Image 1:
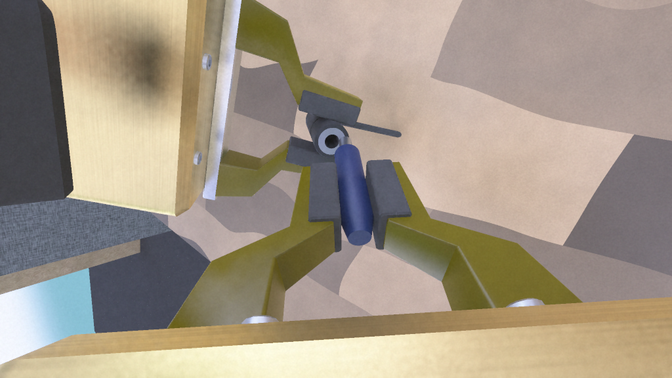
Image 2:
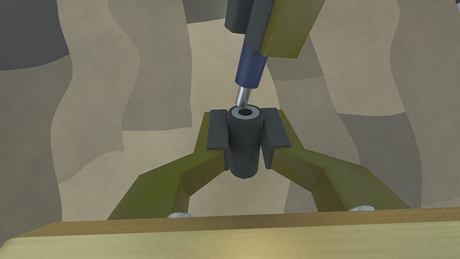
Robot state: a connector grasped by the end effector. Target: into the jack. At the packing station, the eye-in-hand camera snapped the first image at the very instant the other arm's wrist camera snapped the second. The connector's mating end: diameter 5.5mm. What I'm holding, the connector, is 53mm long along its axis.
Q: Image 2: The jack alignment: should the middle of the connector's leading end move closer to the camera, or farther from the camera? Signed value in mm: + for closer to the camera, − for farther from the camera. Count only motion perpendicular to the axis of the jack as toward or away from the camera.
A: +5.1
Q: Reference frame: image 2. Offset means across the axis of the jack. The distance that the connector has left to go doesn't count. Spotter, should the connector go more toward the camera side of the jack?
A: Yes
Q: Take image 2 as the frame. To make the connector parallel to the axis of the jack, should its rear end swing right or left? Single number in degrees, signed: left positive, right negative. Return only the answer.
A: +13
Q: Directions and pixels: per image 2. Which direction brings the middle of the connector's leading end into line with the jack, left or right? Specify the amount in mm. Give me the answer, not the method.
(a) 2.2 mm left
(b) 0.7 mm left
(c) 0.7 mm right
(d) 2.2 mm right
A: d
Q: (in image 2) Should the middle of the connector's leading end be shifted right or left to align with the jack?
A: right
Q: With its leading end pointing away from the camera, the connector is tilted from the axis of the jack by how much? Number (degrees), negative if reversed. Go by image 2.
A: +4
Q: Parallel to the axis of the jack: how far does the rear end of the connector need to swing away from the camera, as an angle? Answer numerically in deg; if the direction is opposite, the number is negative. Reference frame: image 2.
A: +4
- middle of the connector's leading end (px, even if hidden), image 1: (344,141)
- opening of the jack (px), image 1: (331,141)
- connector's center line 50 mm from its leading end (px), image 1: (358,230)
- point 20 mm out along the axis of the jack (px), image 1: (342,159)
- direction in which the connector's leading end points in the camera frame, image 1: [-0.05, -0.64, 0.77]
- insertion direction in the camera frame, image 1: [-0.20, -0.49, 0.85]
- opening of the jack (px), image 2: (245,112)
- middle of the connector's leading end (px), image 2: (240,105)
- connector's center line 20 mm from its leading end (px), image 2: (252,61)
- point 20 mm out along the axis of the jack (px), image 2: (246,64)
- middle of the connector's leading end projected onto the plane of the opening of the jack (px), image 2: (240,106)
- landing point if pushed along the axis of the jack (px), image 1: (344,140)
